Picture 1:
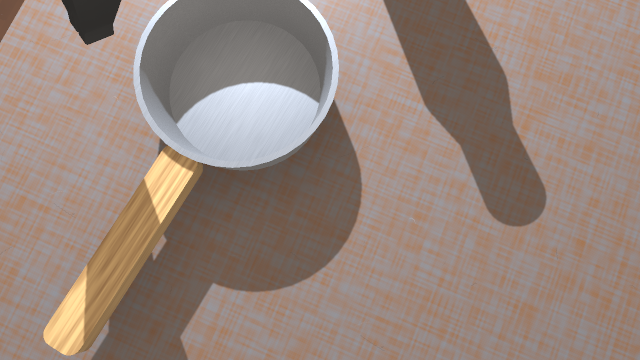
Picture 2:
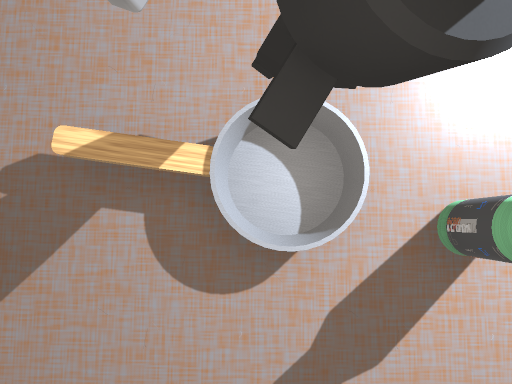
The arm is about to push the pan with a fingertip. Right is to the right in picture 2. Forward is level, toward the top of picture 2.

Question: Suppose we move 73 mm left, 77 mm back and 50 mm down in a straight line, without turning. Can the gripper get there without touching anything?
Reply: No
